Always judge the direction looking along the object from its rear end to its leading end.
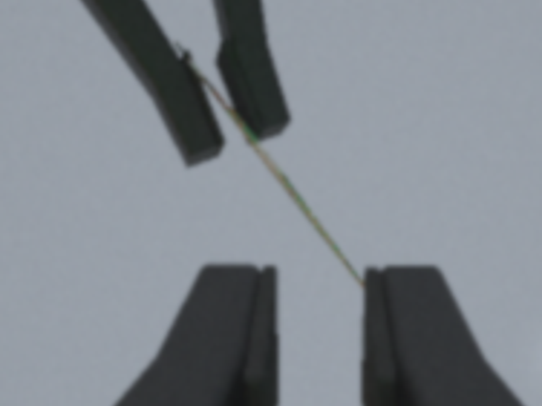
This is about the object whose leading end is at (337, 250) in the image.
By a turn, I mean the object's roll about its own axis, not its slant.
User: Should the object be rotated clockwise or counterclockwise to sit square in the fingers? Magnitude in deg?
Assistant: Counterclockwise, 20 degrees
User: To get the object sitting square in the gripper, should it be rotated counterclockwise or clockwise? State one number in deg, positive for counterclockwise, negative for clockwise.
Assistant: 20
